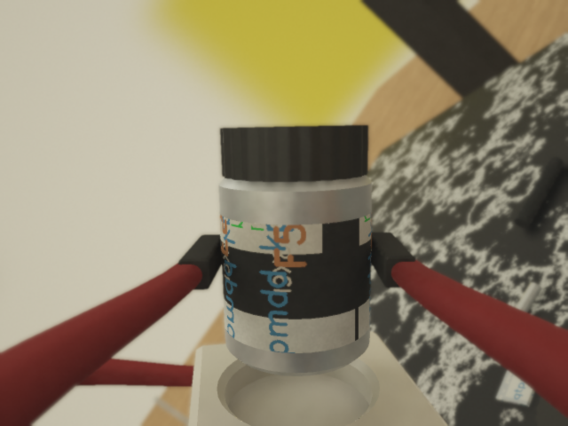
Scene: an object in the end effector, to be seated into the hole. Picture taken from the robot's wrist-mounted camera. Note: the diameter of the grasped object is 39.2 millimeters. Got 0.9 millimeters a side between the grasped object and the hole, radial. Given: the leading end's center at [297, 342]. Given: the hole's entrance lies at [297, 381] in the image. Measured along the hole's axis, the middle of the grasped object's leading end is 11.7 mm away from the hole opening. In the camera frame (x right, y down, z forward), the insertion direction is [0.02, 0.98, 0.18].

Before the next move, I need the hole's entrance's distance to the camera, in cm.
13.6 cm
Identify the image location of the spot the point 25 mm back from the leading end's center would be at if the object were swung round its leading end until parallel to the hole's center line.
[295, 254]
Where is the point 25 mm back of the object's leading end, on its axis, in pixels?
[295, 254]
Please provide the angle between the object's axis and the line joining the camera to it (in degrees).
64
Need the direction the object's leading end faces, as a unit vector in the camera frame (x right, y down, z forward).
[0.02, 0.98, 0.18]
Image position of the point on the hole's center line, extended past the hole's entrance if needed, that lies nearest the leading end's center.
[297, 342]
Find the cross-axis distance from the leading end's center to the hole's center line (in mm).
0.0
